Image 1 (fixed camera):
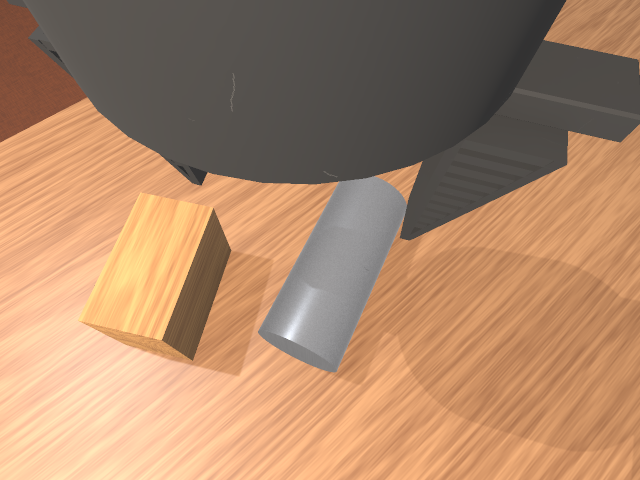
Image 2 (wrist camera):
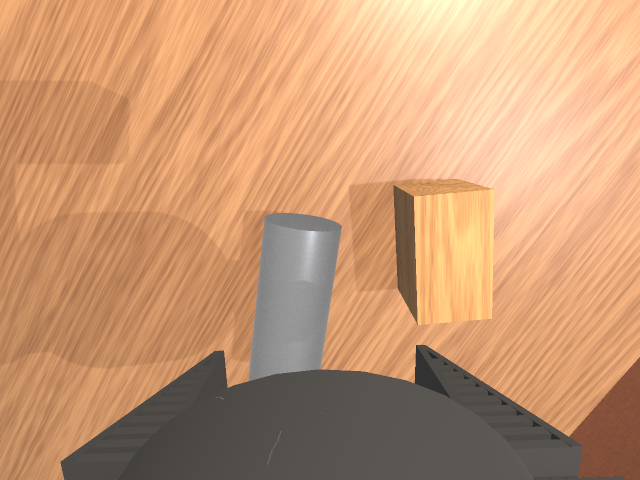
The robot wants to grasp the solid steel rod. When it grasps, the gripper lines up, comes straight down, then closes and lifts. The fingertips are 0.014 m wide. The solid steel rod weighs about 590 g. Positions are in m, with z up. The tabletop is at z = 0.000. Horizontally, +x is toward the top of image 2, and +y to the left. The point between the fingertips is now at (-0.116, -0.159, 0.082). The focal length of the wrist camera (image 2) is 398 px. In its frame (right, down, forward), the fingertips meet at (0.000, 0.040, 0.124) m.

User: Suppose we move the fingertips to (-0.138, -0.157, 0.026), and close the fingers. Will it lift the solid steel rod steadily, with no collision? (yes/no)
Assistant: no

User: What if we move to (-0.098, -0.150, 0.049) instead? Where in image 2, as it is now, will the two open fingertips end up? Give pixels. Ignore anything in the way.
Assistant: (217, 279) and (372, 274)
